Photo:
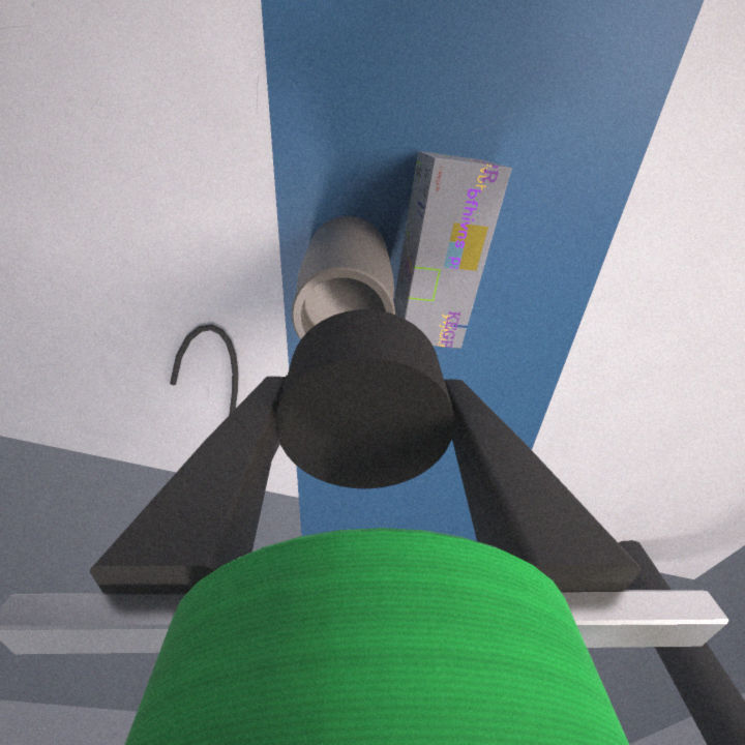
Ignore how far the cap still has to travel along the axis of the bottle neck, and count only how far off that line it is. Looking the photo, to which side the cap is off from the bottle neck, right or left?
Right

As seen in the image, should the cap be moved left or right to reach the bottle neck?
Left

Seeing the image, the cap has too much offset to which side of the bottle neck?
The right

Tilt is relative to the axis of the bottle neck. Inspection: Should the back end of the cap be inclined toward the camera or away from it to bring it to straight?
The back end should be inclined 2° toward the camera.

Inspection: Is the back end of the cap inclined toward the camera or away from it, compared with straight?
The back end is inclined 2° away from the camera.
